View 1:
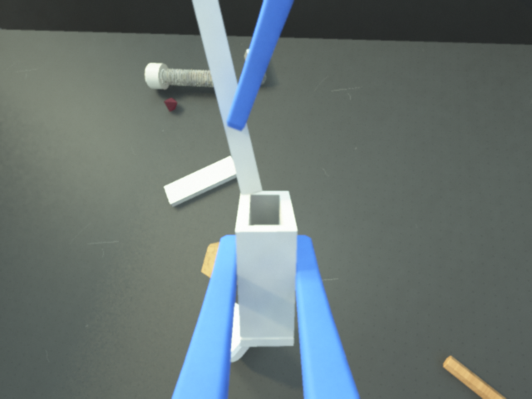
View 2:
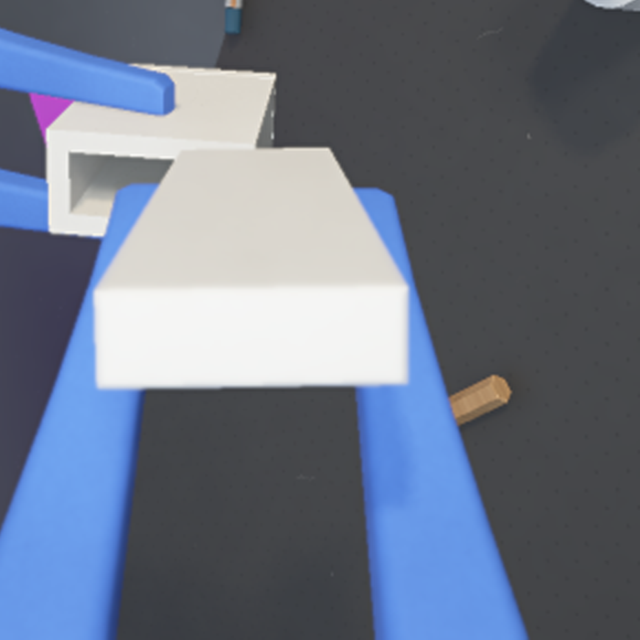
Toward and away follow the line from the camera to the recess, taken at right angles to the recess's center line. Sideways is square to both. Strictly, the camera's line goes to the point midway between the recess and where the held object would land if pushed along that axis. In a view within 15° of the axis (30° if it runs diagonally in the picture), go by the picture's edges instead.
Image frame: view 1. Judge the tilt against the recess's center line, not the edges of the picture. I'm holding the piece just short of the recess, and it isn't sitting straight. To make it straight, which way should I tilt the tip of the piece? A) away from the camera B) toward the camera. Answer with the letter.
A
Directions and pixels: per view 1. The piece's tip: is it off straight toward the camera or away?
Toward, by 5°.
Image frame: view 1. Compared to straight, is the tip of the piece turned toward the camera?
Yes
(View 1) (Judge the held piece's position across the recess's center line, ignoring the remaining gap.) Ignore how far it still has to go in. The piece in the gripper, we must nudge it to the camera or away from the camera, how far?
To the camera, 18 mm.
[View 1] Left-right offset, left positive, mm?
5 mm
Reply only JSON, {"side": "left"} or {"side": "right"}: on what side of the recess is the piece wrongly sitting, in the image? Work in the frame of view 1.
{"side": "left"}
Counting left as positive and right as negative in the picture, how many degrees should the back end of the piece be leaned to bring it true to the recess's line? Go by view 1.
-12°
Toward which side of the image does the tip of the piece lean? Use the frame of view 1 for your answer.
Right
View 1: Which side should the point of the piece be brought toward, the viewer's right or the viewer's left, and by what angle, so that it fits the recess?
The viewer's left, 12°
